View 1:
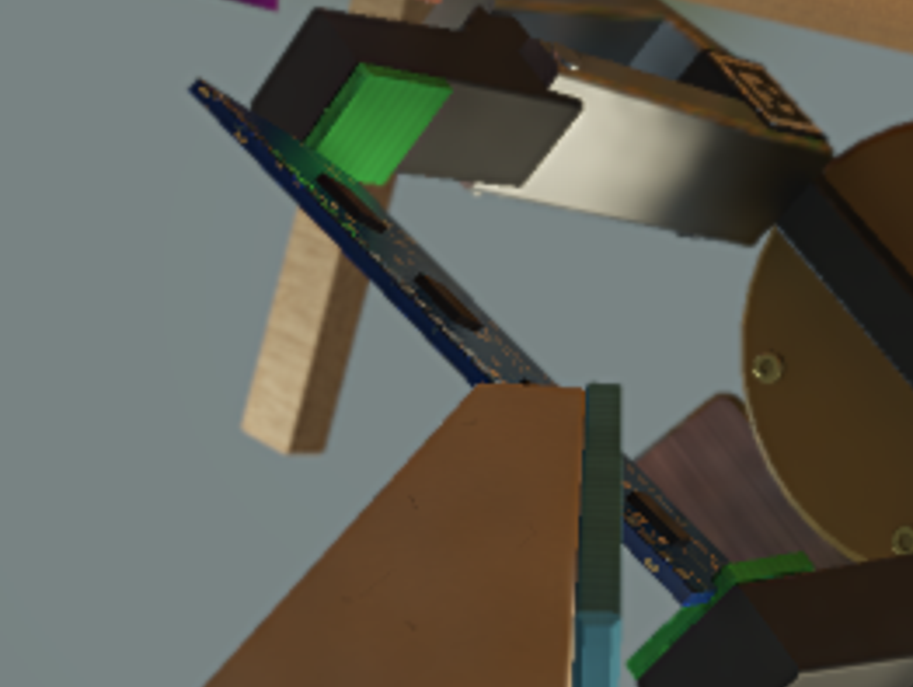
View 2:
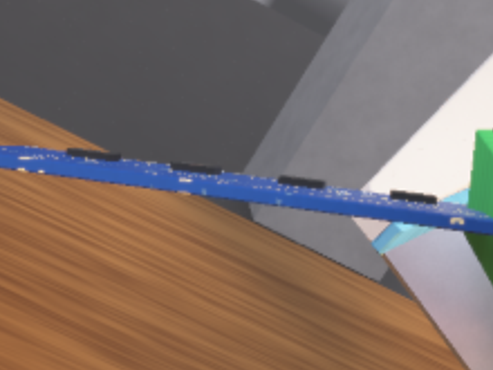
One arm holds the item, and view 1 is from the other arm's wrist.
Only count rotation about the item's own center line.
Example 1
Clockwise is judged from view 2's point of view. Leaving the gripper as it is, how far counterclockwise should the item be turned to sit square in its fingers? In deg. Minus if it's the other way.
7
